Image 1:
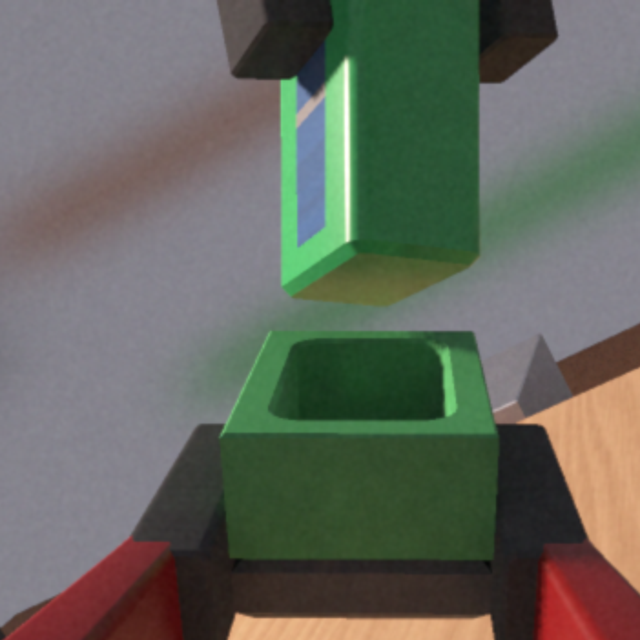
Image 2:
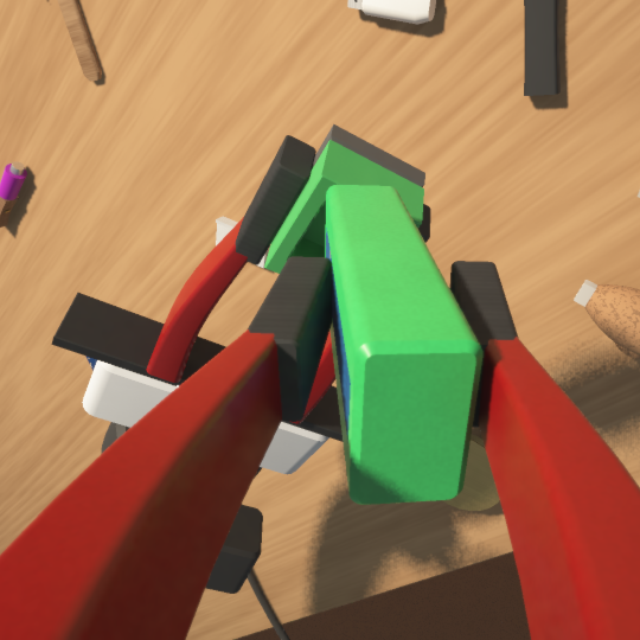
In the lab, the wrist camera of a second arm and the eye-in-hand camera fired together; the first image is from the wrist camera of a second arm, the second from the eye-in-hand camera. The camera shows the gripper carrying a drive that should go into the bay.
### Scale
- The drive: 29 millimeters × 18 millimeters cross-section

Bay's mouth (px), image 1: (366, 374)
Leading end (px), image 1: (374, 283)
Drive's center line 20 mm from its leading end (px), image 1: (374, 134)
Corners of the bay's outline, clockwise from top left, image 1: (298, 339), (443, 339), (452, 419), (269, 418)
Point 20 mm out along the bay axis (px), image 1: (363, 208)
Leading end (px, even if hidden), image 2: (360, 239)
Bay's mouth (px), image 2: (338, 247)
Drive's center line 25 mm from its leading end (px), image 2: (371, 278)
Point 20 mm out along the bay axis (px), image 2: (328, 301)
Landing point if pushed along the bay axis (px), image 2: (363, 218)
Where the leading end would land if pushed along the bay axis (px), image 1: (375, 343)

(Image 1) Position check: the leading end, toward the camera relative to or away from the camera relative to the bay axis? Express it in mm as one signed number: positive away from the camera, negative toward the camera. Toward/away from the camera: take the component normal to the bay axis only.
14

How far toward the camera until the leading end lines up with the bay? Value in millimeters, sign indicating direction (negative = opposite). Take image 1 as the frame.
14

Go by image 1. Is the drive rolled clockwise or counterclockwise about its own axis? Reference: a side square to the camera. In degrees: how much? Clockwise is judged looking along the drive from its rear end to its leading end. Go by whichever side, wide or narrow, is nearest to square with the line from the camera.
Counterclockwise, 24°

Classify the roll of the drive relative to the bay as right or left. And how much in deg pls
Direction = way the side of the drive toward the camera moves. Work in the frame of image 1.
Right, 25°

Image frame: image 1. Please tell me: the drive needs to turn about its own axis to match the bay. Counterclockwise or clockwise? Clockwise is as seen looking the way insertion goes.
Clockwise

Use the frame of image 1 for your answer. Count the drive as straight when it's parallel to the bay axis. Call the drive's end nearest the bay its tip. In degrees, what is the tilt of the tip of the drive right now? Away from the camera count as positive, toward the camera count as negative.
-26°

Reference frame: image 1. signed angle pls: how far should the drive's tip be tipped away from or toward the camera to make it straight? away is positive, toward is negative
+26°

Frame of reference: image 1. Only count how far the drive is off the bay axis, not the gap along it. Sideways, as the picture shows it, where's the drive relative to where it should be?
Too far right

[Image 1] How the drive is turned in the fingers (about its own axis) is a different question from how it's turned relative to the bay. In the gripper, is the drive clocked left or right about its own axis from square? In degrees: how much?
Left, 3°

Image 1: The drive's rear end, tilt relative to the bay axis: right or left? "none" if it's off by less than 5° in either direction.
none

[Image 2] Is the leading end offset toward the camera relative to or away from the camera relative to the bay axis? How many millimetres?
Toward, 13 mm

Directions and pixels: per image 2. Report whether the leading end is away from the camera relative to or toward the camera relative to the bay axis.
Toward

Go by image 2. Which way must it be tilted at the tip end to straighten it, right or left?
right

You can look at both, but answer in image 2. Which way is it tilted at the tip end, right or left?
left
